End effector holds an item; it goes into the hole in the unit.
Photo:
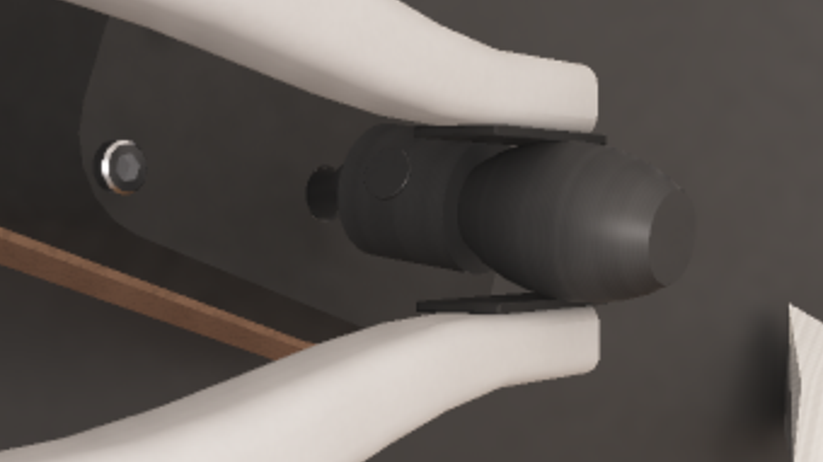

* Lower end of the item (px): (346, 183)
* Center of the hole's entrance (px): (326, 193)
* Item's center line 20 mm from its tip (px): (493, 207)
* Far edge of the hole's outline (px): (344, 194)
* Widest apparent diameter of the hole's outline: 53 px
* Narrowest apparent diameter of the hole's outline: 36 px
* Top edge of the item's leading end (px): (348, 163)
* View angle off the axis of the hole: 48°
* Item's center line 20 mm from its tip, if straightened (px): (494, 190)
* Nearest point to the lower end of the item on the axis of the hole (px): (368, 195)
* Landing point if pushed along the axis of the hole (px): (303, 181)
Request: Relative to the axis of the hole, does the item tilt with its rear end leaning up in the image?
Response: No
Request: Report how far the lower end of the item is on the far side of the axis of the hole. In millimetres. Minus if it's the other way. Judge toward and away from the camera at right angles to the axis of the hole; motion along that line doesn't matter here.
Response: -3.8
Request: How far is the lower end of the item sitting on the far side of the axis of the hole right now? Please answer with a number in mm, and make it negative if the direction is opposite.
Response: -3.8
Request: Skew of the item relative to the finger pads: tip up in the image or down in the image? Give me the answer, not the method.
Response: Up
